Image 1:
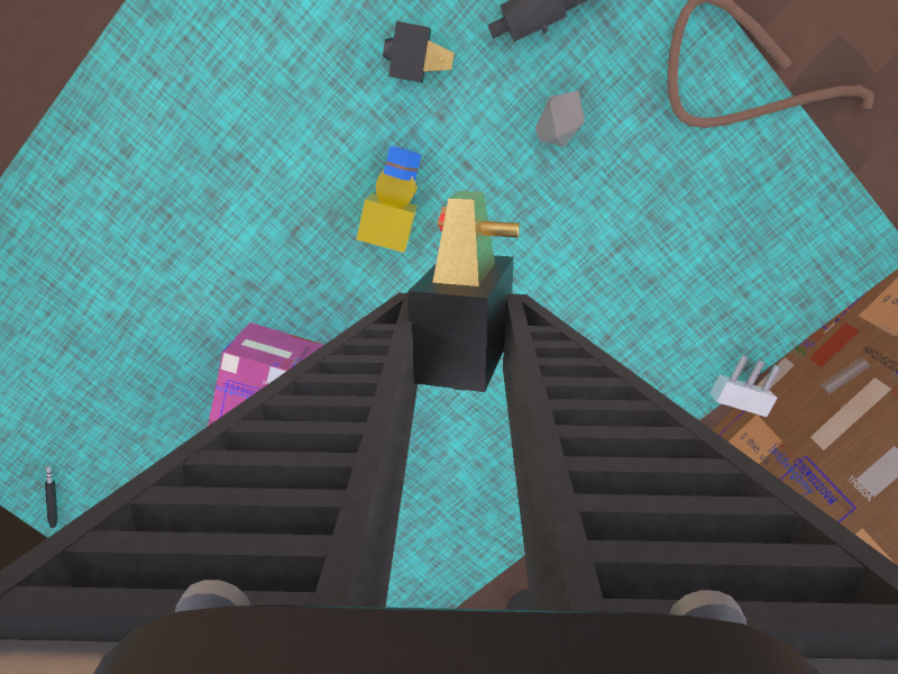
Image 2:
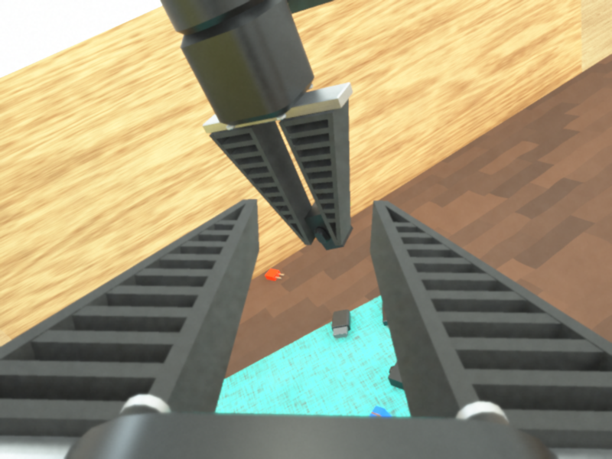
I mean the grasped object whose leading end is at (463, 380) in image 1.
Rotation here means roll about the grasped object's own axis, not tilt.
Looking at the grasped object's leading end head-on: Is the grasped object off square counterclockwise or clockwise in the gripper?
counterclockwise
